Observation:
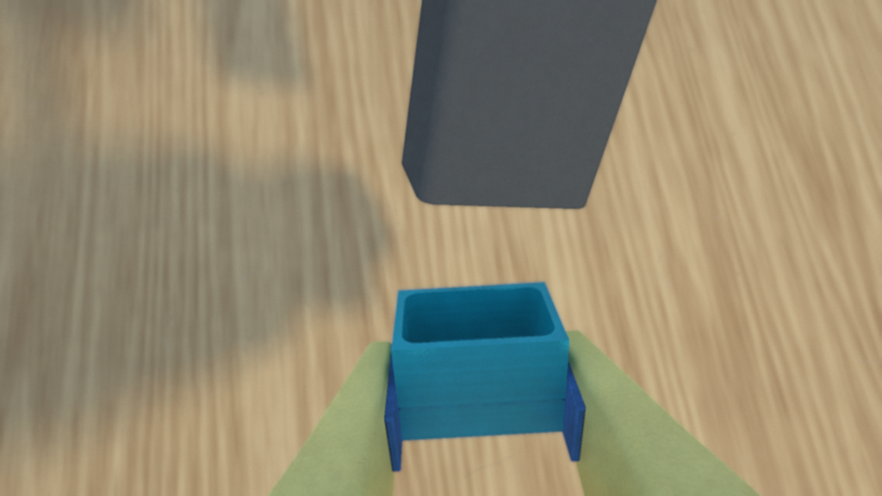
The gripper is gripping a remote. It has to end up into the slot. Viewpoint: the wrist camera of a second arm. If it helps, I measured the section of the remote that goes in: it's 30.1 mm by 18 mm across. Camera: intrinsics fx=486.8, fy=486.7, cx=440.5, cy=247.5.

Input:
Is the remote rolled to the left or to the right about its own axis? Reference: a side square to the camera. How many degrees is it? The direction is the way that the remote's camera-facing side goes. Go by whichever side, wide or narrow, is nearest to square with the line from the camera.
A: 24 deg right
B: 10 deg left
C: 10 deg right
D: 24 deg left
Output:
A
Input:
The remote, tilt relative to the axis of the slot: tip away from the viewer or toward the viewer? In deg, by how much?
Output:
4 deg away
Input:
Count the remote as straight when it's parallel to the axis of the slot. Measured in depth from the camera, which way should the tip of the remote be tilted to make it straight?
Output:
Toward the camera
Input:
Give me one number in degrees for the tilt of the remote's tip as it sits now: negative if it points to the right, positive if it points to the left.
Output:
+13°
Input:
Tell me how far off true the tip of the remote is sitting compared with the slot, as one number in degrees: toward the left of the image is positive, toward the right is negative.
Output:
13°
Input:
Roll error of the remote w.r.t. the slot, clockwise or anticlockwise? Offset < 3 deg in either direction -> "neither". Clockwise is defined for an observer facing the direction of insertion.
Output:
Anticlockwise
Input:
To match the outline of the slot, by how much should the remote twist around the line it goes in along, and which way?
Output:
Clockwise, 13°.
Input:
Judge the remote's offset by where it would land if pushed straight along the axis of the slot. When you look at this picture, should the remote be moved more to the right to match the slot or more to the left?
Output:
left
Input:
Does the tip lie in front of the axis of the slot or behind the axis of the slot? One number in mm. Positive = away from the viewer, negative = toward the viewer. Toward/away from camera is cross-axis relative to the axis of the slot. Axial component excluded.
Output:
-5.6
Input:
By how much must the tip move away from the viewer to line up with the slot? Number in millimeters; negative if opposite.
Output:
5.6
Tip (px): (491, 183)
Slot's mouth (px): (475, 312)
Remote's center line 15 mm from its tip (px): (511, 98)
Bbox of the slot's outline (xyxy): [400, 285, 558, 344]
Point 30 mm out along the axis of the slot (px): (471, 179)
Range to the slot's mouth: 10.6 cm
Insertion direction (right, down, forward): [0.06, 0.90, 0.44]
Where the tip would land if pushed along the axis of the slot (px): (492, 327)
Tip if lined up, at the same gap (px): (471, 174)
